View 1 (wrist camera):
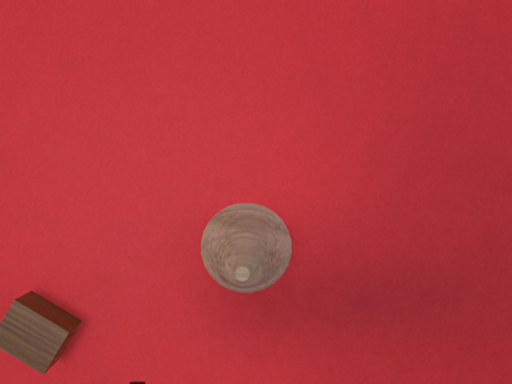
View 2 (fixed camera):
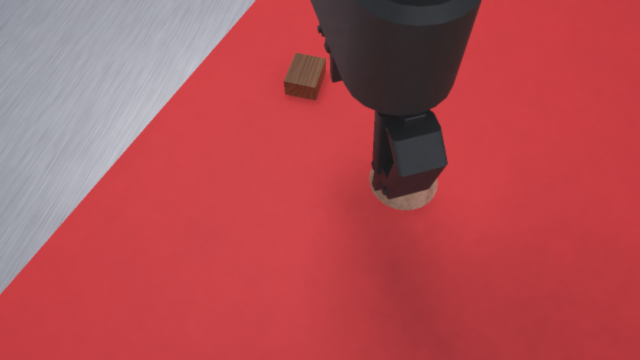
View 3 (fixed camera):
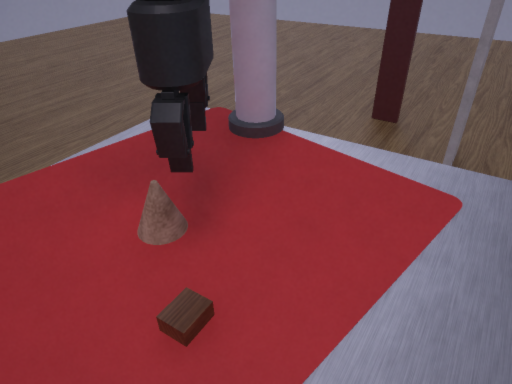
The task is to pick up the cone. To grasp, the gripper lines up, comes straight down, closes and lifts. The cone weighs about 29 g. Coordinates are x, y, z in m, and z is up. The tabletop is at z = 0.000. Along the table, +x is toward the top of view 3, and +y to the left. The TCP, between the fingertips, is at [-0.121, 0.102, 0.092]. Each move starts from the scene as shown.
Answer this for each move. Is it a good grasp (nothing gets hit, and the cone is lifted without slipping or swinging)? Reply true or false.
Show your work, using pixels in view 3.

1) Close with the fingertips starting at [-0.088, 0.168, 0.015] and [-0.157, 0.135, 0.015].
Open fingertips: [144, 196] and [160, 236]
Their height above the table: 0.015 m
Way in: clear.
The fingers overlap it by 0.044 m from their tips.
Width at the pads: 0.041 m
Once gripped, the pads press on it about 20° from head-on.
Weight: about 29 g
Center of mass: [160, 215], 0.007 m horizontally from the middle of where it's gripped
The pads can hold that.
Answer: true

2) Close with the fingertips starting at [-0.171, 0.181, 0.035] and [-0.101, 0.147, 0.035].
Open fingertips: [104, 230] and [157, 188]
Their height above the table: 0.035 m
Way in: clear.
The fingers overlap it by 0.015 m from their tips.
They only catch its edge, so the first finger pushes it aside.
Answer: false

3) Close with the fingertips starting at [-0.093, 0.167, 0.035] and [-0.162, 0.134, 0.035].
Open fingertips: [141, 183] and [157, 223]
Their height above the table: 0.035 m
Way in: clear.
The fingers overlap it by 0.023 m from their tips.
Width at the pads: 0.024 m
Once gripped, the pads press on it about 20° from head-on.
Weight: about 29 g
Center of mass: [160, 215], 0.005 m horizontally from the middle of where it's gripped
The pads can hold that.
Answer: true

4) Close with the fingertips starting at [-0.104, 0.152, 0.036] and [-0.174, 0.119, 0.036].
Open fingertips: [152, 189] and [171, 231]
Their height above the table: 0.036 m
Way in: clear.
The fingers overlap it by 0.023 m from their tips.
Width at the pads: 0.024 m
Once gripped, the pads press on it about 20° from head-on.
Weight: about 29 g
Center of mass: [160, 215], 0.000 m horizontally from the middle of where it's gripped
The pads can hold that.
Answer: true

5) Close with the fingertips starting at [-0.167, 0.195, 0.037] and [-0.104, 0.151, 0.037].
Open fingertips: [89, 226] and [152, 188]
Their height above the table: 0.037 m
Way in: clear.
The fingers overlap it by 0.003 m from their tips.
They only catch its edge, so the first finger pushes it aside.
Answer: false
